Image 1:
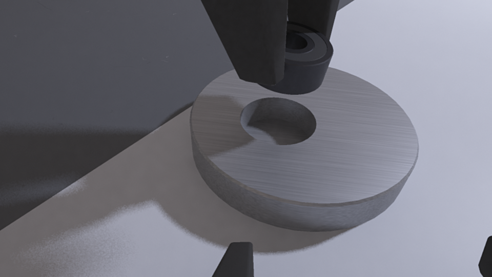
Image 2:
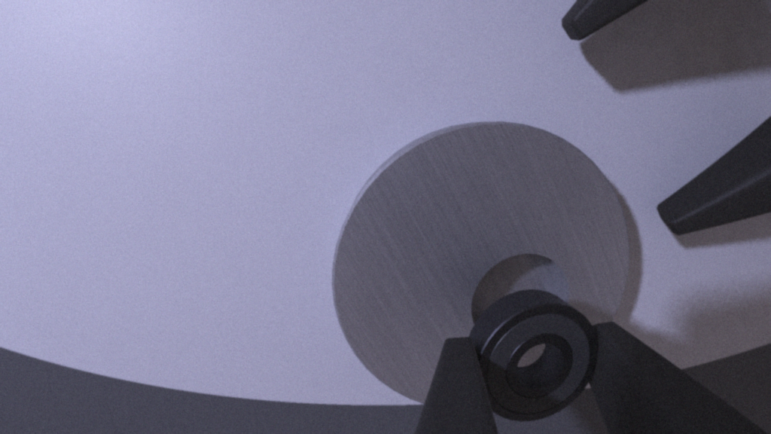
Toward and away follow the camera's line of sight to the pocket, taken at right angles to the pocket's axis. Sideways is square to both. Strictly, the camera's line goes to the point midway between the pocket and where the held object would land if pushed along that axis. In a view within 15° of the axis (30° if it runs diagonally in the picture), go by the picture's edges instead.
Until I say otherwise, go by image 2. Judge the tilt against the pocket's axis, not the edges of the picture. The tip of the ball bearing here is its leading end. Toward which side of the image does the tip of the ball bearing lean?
Left

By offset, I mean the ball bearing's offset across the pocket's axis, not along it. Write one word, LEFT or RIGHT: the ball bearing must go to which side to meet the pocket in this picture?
RIGHT

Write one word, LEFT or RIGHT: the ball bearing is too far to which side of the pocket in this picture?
LEFT

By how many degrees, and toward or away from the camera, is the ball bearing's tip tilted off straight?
5 degrees, away from the camera.

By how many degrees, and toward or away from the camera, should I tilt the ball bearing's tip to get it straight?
5 degrees, toward the camera.

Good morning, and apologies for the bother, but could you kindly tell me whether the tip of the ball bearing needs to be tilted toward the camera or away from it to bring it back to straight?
Toward
